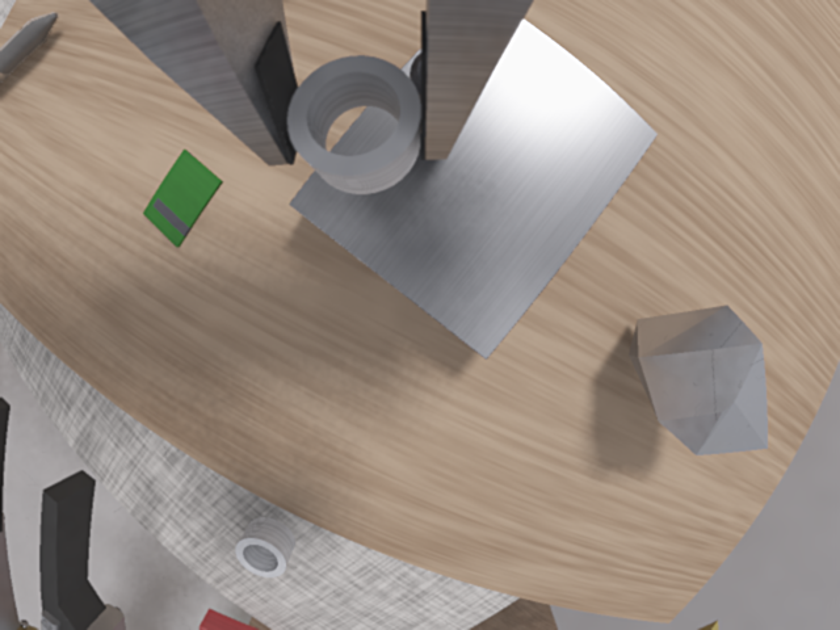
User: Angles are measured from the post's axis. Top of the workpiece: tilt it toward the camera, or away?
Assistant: Toward
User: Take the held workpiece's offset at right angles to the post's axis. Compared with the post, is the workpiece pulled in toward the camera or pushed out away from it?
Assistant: Pulled in
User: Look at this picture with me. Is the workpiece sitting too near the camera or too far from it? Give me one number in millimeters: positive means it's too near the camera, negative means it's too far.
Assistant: +15.8 mm
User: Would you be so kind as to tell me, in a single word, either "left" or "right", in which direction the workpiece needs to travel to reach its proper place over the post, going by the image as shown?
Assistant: right
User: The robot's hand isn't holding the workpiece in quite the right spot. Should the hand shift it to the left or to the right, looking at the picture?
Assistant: It should shift it to the right.
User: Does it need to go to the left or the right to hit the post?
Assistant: right
